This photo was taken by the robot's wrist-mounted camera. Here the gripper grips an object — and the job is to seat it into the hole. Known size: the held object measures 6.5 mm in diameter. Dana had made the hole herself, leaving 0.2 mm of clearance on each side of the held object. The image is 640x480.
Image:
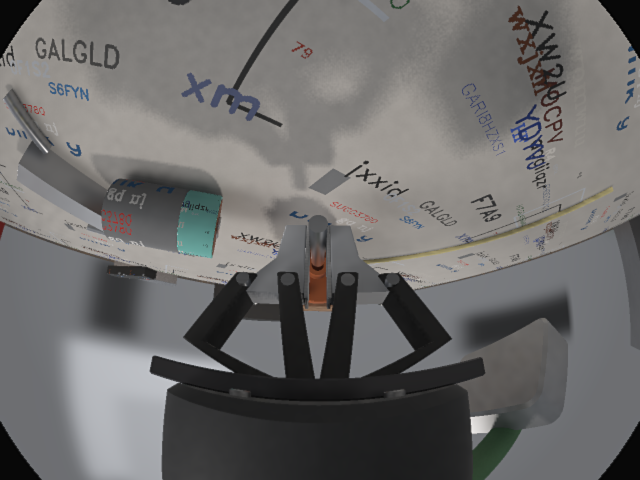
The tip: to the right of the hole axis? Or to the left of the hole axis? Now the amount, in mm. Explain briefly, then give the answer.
Tip at (317, 260), hole at (317, 264)
Gap along the axis ≈ 9.9 mm
Pushed straight in, it lands at (317, 265)
Its miss has a component of 0.4 px to the left
Scale that way ≈ 1.84 px/mm
Offset = 0.4 / 1.84 = 0.2 mm
So: 0.2 mm left
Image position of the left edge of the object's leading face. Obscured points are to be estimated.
(311, 259)
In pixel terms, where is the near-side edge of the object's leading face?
(317, 266)
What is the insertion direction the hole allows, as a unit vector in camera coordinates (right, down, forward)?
[-0.04, 0.37, 0.93]
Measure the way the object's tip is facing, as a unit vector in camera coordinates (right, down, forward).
[-0.01, 0.37, 0.93]
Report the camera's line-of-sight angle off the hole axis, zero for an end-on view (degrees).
16
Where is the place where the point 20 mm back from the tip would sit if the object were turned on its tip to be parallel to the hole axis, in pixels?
(319, 246)
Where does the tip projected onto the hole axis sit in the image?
(318, 259)
